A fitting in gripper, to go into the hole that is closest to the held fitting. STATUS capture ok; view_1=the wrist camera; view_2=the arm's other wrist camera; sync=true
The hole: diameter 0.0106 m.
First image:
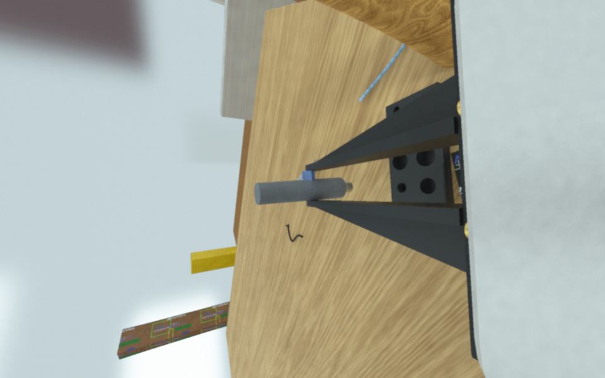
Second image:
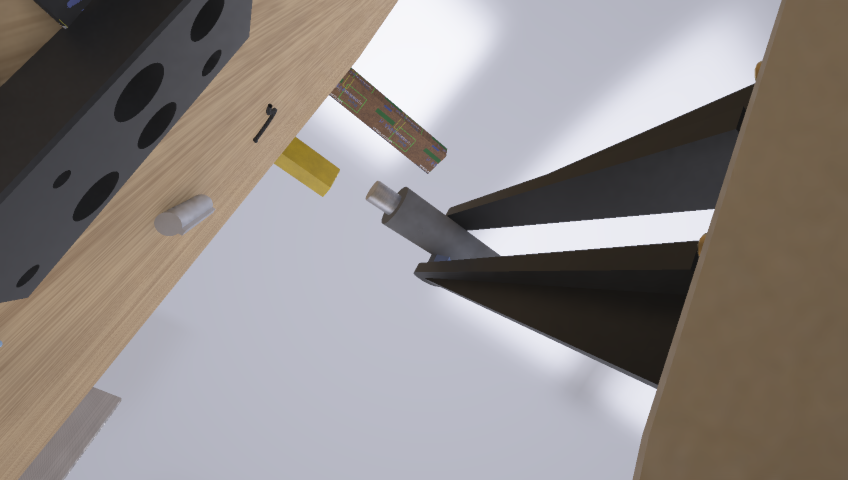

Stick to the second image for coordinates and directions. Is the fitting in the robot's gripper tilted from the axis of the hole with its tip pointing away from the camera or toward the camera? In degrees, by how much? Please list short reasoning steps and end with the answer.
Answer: Tip at [371, 190]
50 mm back along its center line: [466, 254]
If it were straight, that would be at [464, 258]
The difference has a component of 0.7 px away from the camera
At about 1.02 px/mm, that's 0.7 / 1.02 = 0.7 mm
Its tail end leans asin(0.7 / 50) = 1° that way, so its tip points toward the camera
=> Toward, 1°
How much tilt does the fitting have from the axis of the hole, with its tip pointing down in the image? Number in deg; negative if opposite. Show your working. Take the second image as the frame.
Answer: Tip at [371, 190]
50 mm back along its center line: [466, 254]
If it were straight, that would be at [464, 258]
The difference has a component of 4.3 px up in the image
At about 2.29 px/mm, that's 4.3 / 2.29 = 1.9 mm
Its tail end leans asin(1.9 / 50) = 2° that way, so its tip points down in the image
=> 2
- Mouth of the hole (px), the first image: [401, 187]
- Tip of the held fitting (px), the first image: [349, 186]
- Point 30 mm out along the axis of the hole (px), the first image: [380, 188]
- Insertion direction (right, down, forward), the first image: [0.88, -0.02, 0.47]
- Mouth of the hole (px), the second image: [211, 63]
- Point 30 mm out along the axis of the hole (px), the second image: [292, 122]
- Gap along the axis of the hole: 67.1 mm
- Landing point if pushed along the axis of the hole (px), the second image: [207, 69]
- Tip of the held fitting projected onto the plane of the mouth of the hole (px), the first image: [400, 185]
